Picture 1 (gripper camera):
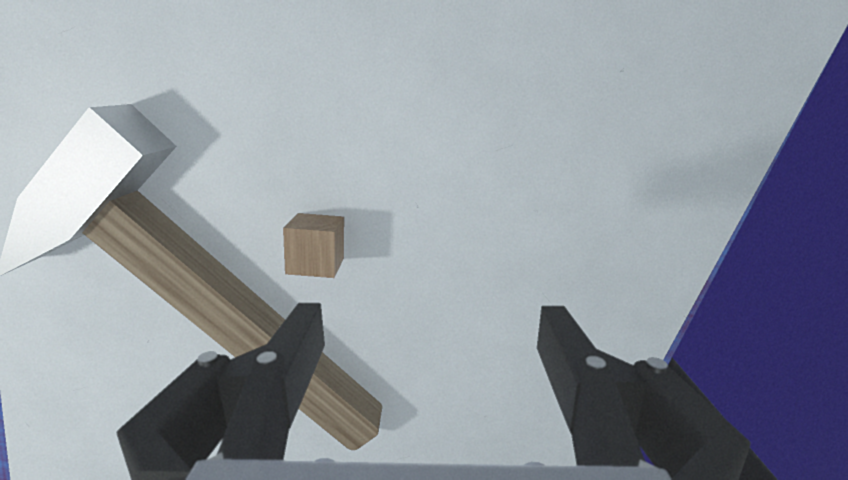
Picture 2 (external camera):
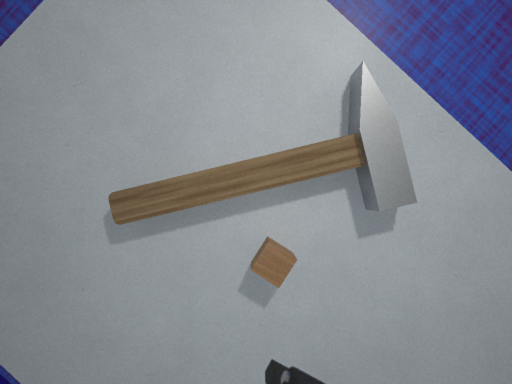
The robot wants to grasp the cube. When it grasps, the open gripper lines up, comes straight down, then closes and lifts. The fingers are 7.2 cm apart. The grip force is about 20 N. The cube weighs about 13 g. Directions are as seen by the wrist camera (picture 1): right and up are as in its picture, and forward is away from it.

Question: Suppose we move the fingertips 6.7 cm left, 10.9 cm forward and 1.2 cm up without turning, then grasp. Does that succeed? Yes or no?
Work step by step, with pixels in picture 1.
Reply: Open fingertips: (253, 268) and (375, 269)
Their height above the table: 1.8 cm
Way in: clear.
The fingers overlap it by 1.0 cm from their tips.
Width at the pads: 2.8 cm
Once gripped, the pads press on it head-on.
Weight: about 13 g
Center of mass: (315, 244), 1.1 cm horizontally from the middle of where it's gripped
The pads can hold that.
Answer: Yes

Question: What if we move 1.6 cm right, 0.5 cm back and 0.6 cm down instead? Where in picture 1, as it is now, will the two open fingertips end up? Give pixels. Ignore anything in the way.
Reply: (367, 347) and (591, 350)

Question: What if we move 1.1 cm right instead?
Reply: (356, 325) and (572, 327)
